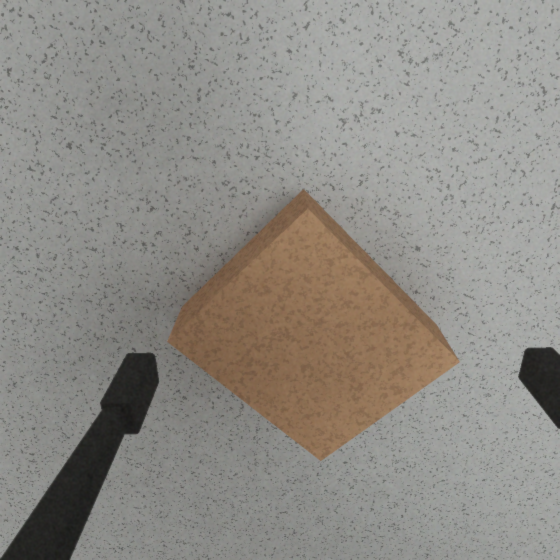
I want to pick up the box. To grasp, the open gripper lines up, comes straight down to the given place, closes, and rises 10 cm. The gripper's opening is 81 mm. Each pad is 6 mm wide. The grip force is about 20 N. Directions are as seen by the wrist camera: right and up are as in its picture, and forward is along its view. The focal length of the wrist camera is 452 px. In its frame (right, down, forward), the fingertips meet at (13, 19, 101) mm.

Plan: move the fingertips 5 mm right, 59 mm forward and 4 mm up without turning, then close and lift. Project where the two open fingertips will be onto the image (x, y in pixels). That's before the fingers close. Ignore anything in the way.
(215, 322) and (444, 319)

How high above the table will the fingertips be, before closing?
13 mm

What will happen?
A finger hits the box on the way in.

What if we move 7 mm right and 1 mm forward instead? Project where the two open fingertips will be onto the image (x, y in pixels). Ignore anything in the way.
(188, 367) and (548, 362)
